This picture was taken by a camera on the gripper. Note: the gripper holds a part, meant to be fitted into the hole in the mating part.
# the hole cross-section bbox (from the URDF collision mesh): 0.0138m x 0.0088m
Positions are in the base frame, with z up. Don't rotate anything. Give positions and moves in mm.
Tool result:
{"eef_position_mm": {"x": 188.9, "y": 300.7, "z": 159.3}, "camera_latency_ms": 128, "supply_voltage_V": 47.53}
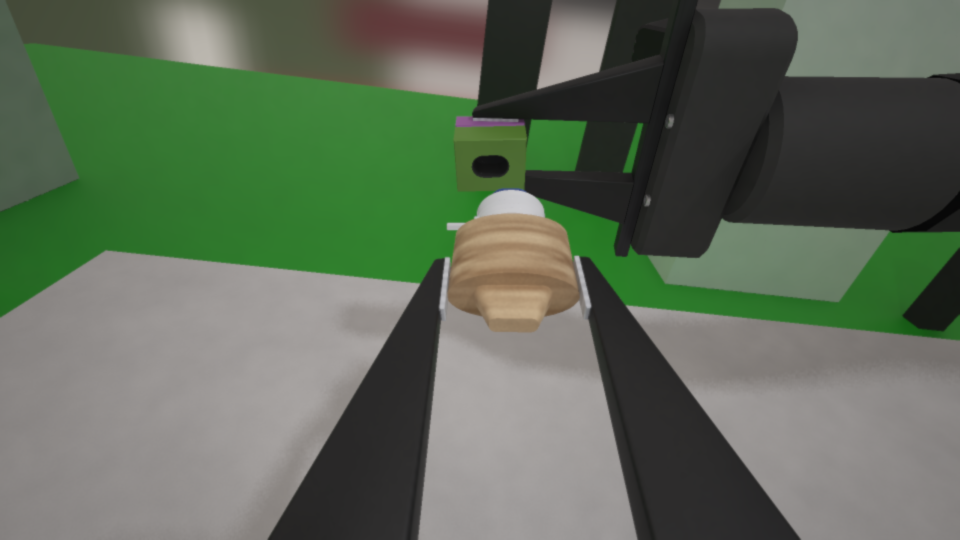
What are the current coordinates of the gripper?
{"x": 188.9, "y": 300.7, "z": 159.3}
